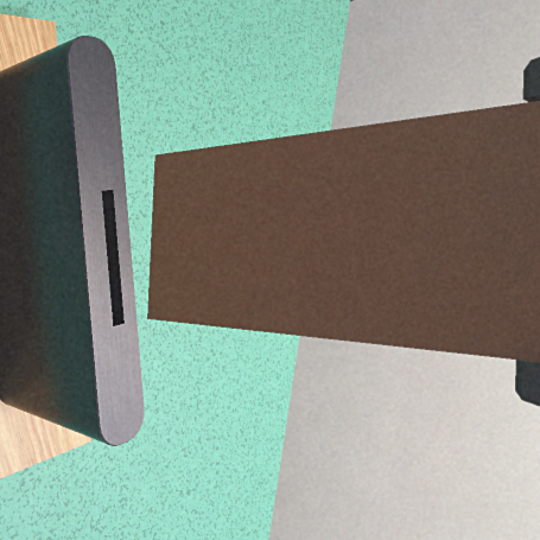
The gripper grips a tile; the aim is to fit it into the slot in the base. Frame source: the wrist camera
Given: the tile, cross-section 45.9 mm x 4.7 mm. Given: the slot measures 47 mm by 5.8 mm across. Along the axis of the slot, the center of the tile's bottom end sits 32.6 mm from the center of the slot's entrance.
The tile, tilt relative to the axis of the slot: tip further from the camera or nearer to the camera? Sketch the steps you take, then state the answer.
Tip at (155, 236)
50 mm back along its center line: (364, 233)
If it were straight, that would be at (352, 233)
The difference has a component of 13.6 px further from the camera
At about 2.23 px/mm, that's 13.6 / 2.23 = 6.1 mm
Its rear end leans asin(6.1 / 50) = 7° that way, so its tip points nearer to the camera
Final answer: Nearer

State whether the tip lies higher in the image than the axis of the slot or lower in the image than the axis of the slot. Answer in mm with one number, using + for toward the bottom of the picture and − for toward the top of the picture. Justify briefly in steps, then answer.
Tip at (155, 236), slot at (113, 257)
Gap along the axis ≈ 32.6 mm
Pushed straight in, it lands at (74, 238)
Its miss has a component of 19.5 px toward the top of the picture
Scale that way ≈ 2.97 px/mm
Offset = 19.5 / 2.97 = 6.6 mm
Final answer: -6.6

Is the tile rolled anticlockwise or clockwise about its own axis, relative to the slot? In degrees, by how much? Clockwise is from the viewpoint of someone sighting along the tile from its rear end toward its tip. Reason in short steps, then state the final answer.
Across its tip, its midline runs from (151, 319) to (159, 156)
Matched to the slot, that would run from (161, 317) to (149, 154)
So it's rolled about 12° clockwise
Final answer: Clockwise, 12 degrees

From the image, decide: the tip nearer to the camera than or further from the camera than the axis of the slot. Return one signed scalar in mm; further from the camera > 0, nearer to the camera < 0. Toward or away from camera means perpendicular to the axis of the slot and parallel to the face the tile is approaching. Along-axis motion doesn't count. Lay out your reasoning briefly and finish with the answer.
Tip at (155, 236), slot at (113, 257)
Gap along the axis ≈ 32.6 mm
Pushed straight in, it lands at (74, 238)
Its miss has a component of 38.6 px nearer to the camera
Scale that way ≈ 2.14 px/mm
Offset = 38.6 / 2.14 = 18.0 mm
Final answer: -18.0

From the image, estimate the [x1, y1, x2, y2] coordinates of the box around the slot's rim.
[101, 189, 124, 326]

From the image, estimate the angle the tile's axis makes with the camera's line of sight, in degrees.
58 degrees

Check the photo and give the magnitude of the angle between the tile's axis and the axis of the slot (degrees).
7 degrees
